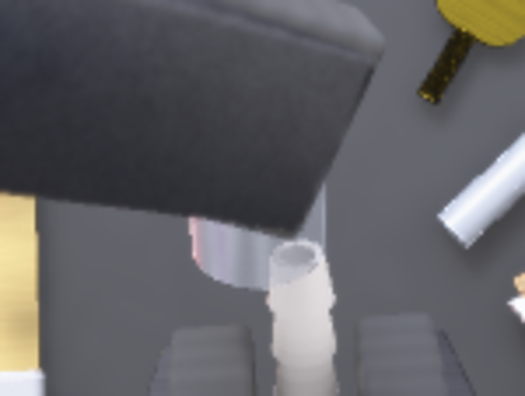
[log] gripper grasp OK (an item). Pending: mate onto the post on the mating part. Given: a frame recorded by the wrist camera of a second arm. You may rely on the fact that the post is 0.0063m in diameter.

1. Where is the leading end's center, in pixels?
[258, 247]
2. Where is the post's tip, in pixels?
[298, 254]
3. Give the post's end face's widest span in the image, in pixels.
52 px
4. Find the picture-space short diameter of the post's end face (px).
29 px
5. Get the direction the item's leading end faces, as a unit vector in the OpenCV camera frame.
[0.02, 0.88, 0.47]
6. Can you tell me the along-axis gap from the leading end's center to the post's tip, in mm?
2 mm
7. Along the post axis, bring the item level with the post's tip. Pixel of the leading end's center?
[260, 269]
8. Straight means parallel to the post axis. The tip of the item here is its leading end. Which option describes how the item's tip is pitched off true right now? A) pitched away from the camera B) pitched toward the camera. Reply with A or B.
A
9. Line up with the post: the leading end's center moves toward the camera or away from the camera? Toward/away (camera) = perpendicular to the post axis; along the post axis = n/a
Away
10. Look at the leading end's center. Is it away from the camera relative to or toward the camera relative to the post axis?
Toward
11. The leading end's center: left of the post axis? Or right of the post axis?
Left
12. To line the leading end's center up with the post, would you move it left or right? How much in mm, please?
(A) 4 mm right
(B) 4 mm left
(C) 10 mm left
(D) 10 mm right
A
